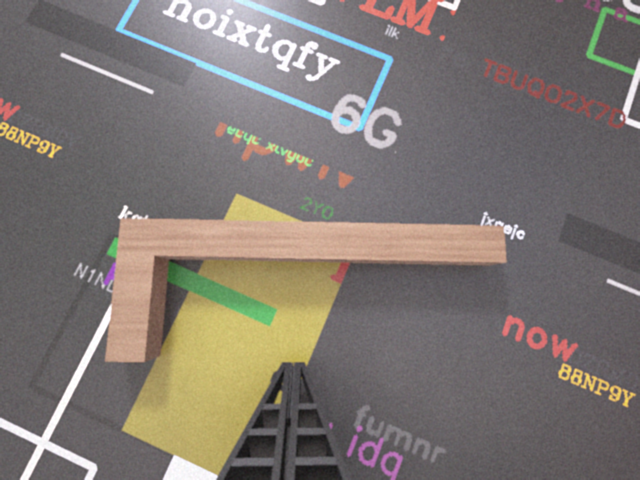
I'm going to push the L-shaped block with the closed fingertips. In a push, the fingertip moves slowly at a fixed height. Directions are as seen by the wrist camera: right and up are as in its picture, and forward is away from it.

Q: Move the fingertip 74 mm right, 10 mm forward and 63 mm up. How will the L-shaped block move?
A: It slides, and turns counterclockwise by about 10° (seen from above).
